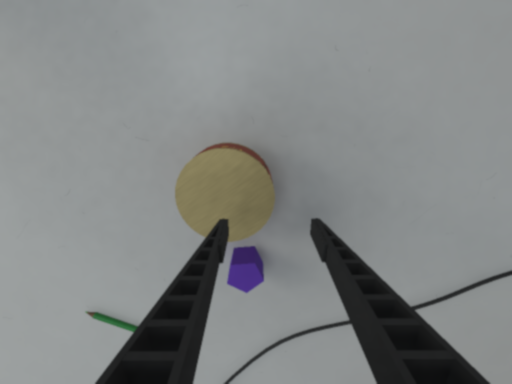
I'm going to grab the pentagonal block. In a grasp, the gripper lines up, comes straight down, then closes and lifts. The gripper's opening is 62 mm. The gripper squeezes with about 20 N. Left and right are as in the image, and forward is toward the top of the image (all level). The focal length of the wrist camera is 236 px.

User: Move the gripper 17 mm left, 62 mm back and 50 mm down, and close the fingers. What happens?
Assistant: It's held firmly, and lifts cleanly.

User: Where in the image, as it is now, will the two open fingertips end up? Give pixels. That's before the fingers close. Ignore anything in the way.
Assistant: (220, 256) and (279, 256)
